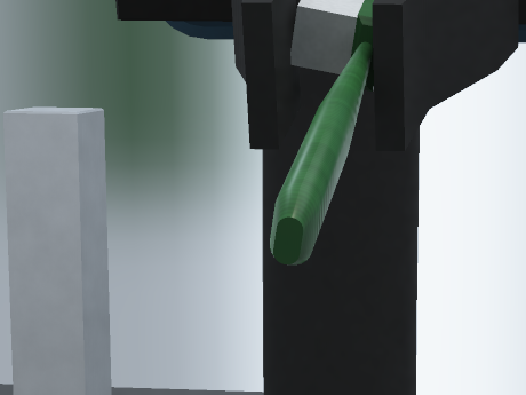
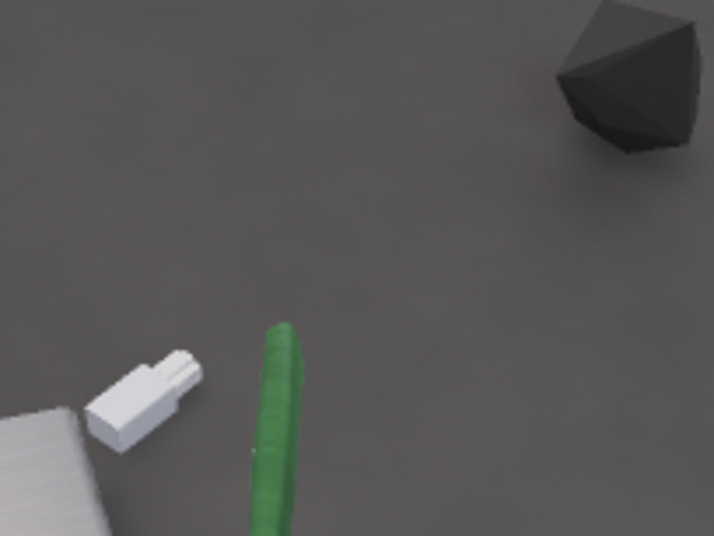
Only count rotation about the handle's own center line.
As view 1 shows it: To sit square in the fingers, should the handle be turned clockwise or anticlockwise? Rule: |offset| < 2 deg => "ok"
Anticlockwise
